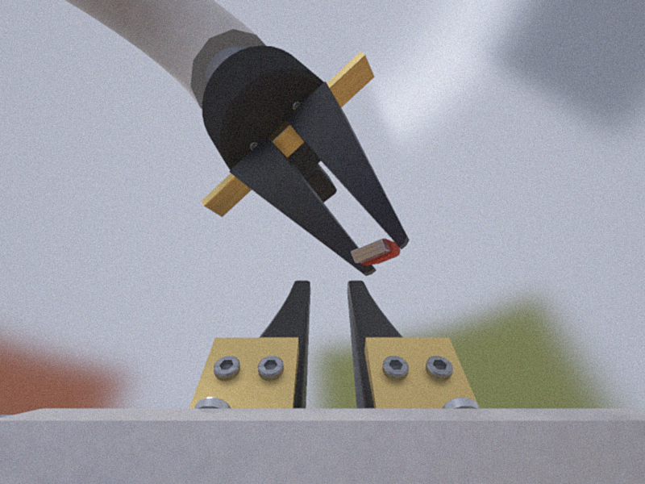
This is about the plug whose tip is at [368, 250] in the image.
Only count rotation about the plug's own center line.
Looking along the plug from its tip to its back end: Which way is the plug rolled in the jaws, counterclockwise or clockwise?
Clockwise
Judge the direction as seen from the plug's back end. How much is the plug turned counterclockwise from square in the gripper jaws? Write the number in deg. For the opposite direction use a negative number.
18
